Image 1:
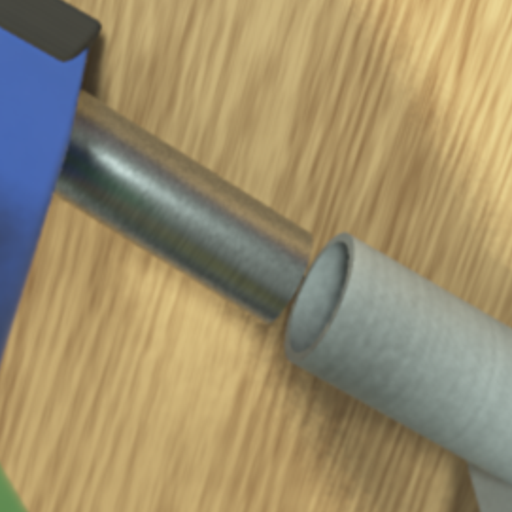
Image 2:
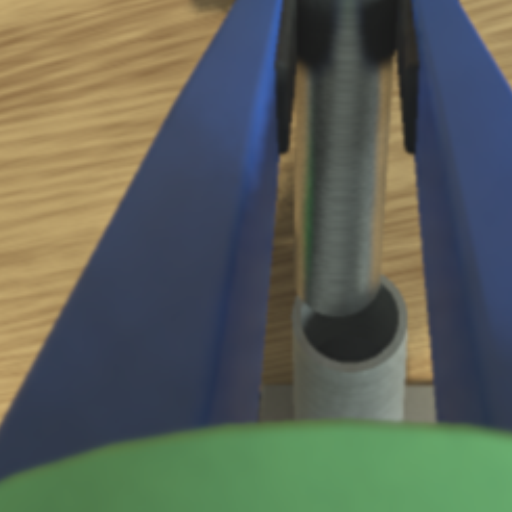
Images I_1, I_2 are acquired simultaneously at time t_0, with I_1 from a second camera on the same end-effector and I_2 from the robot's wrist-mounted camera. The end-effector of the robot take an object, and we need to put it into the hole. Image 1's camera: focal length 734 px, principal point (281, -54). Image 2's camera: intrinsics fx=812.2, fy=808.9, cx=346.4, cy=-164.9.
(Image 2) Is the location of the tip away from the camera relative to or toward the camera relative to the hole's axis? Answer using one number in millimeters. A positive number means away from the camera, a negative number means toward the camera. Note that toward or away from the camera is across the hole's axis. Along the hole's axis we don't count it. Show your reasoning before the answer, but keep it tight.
Image 2: tip at (337, 277), hole at (349, 315)
Image 1: tip at (286, 276), hole at (318, 294)
Let g be the gap along the axis, d the offset away from image 2's camera, and s the offset to the right in image 2
s ≈ -2.8 mm
In image 2 it looks 6.9 mm out along the axis: 0.6 g + 0.8 d + 0.01 s = 6.9
In image 1 it looks 6.8 mm out along the axis: 0.94 g + 0.29 d - 0.17 s = 6.8
Solving: g = 5.3 mm, d = 4.7 mm
Final answer: +4.7
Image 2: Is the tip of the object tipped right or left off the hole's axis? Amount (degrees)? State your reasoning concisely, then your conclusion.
Tip at (337, 277)
50 mm back along its center line: (344, 82)
If it were straight, that would be at (338, 87)
The difference has a component of 6.1 px right
At about 5.27 px/mm, that's 6.1 / 5.27 = 1.2 mm
Its back end leans asin(1.2 / 50) = 1° that way, so its tip points left
Final answer: Left, 1°
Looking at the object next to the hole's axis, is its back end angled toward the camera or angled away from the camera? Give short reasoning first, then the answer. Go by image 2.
Tip at (337, 277)
50 mm back along its center line: (344, 82)
If it were straight, that would be at (338, 87)
The difference has a component of 5.1 px away from the camera
At about 3.49 px/mm, that's 5.1 / 3.49 = 1.5 mm
Its back end leans asin(1.5 / 50) = 2° that way, so its tip points toward the camera
Final answer: Away
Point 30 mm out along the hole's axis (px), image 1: (180, 215)
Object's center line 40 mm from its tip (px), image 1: (109, 167)
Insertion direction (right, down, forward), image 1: [0.85, 0.52, 0.08]
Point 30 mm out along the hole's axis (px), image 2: (351, 207)
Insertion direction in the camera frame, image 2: [-0.01, 0.93, 0.38]
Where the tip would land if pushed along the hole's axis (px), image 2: (337, 294)
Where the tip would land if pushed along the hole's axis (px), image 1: (310, 290)
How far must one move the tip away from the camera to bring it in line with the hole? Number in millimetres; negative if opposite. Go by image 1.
-5.4
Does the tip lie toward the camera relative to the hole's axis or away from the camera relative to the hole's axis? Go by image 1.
Away
